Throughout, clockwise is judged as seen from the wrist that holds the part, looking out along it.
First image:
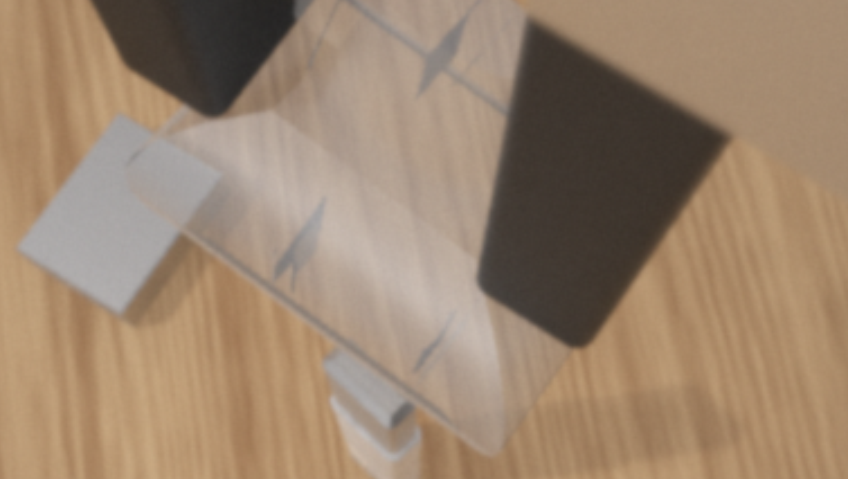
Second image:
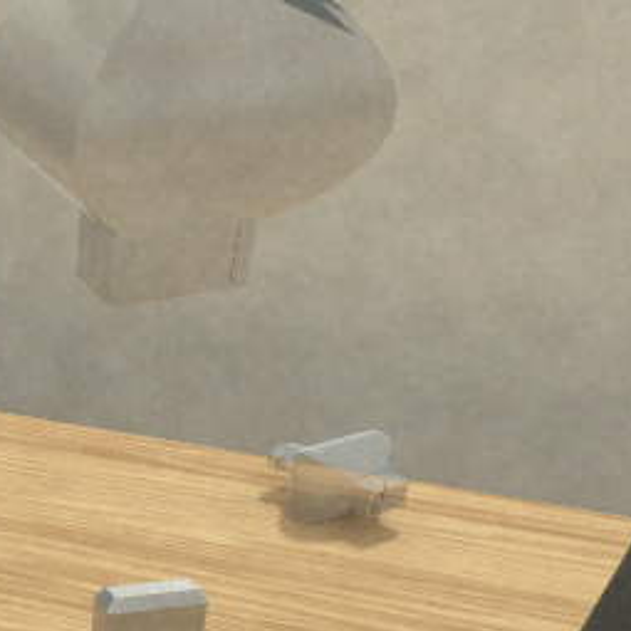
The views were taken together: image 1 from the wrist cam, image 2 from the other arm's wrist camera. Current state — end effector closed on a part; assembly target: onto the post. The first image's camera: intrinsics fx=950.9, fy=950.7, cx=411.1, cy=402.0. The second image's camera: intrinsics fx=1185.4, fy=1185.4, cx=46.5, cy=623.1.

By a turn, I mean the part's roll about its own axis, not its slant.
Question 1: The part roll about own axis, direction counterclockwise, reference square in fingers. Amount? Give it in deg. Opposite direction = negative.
-2
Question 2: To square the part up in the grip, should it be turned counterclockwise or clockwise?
counterclockwise
